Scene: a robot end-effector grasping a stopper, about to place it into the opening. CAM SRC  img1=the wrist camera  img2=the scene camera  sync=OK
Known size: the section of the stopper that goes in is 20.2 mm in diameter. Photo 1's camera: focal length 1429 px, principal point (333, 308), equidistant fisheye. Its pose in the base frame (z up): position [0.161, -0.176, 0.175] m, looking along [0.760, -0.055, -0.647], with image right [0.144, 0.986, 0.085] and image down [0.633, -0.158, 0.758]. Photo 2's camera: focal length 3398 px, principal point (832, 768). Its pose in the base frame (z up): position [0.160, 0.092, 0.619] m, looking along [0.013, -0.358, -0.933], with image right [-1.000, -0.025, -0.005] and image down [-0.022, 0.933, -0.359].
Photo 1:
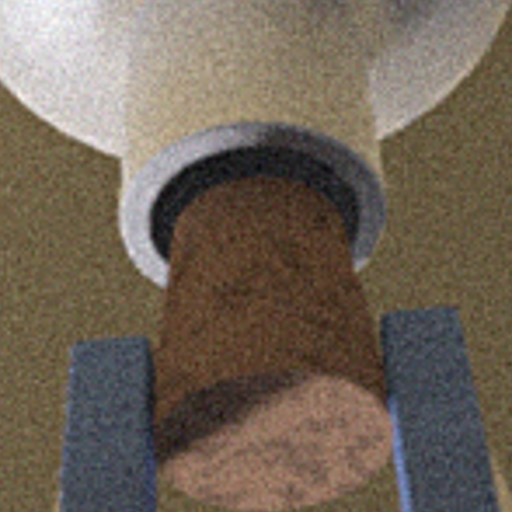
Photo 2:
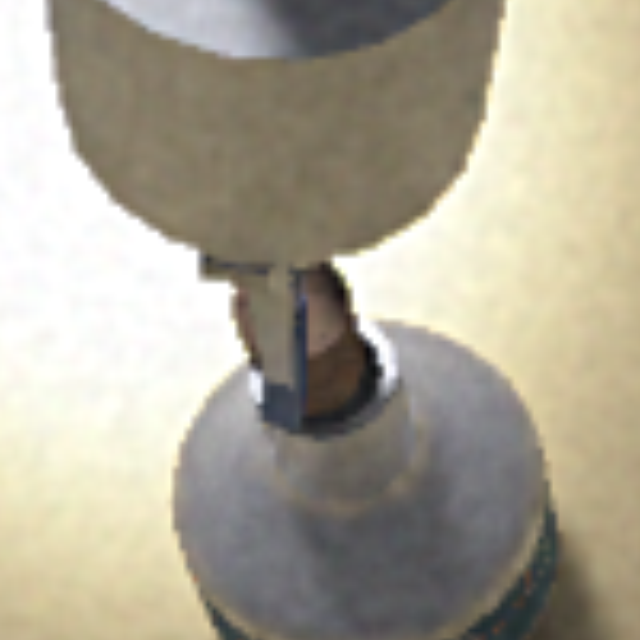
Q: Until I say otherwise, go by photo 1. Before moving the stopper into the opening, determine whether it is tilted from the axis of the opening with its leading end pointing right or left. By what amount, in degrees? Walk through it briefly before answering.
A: Leading end at (258, 237)
20 mm back along its center line: (270, 397)
If it were straight, that would be at (270, 397)
The difference has a component of 0.0 px left
At about 11.05 px/mm, that's 0.0 / 11.05 = 0.0 mm
Its rear end leans asin(0.0 / 20) = 0° that way
Answer: 0 degrees
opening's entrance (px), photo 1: (254, 223)
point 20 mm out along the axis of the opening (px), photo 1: (265, 384)
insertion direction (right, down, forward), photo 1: [-0.09, -0.76, 0.65]
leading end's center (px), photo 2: (313, 372)
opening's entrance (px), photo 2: (323, 372)
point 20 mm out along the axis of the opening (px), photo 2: (307, 319)
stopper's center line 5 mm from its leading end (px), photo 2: (309, 359)
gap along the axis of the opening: 0.1 mm
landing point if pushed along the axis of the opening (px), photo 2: (313, 373)
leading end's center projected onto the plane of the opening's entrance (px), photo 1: (258, 236)
